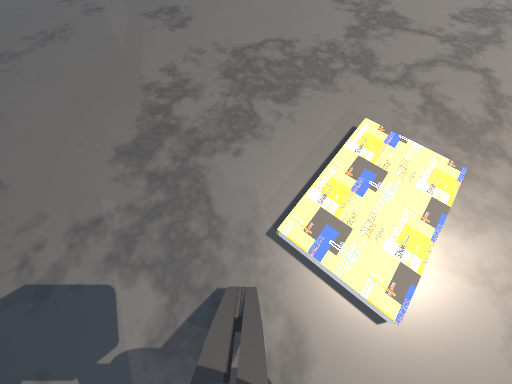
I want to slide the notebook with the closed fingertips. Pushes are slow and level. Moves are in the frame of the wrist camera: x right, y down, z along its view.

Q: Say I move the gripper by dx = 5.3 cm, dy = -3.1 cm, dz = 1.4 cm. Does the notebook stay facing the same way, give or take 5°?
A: Yes.

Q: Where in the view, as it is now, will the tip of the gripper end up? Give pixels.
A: (321, 236)

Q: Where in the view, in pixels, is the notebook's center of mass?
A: (374, 199)

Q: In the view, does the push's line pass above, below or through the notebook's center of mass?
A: Through it
